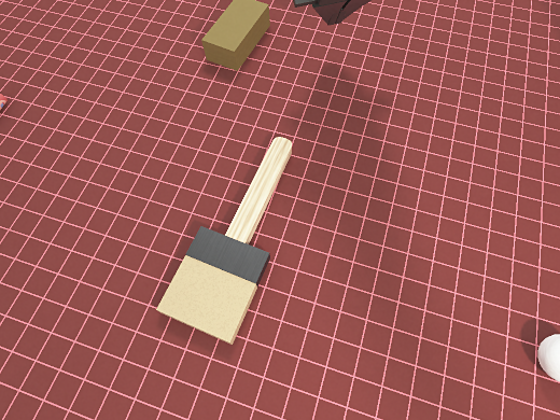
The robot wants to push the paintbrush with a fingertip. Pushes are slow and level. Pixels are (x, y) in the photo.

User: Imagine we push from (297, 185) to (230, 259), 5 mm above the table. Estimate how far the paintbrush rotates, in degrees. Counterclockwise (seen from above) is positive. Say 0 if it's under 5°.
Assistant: 0
